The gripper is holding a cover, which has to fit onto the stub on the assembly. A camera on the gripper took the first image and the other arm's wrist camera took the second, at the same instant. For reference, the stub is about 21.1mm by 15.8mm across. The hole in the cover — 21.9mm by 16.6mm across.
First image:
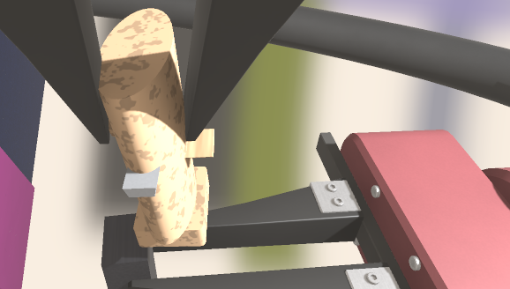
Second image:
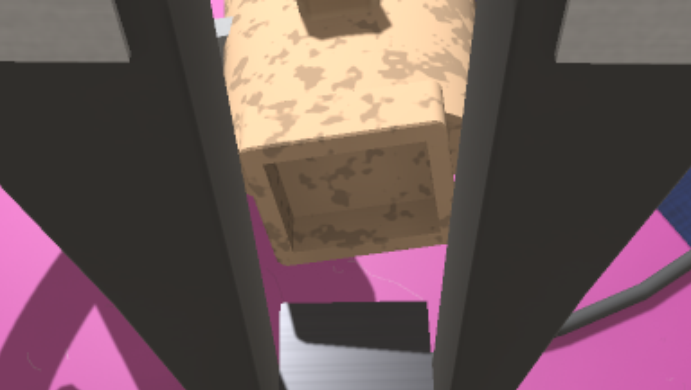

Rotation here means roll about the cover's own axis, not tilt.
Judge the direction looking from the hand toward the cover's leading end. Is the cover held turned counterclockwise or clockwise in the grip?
clockwise
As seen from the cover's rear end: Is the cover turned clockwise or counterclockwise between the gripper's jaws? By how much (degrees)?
clockwise, 9.7°
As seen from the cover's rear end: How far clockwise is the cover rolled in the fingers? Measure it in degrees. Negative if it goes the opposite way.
9.7
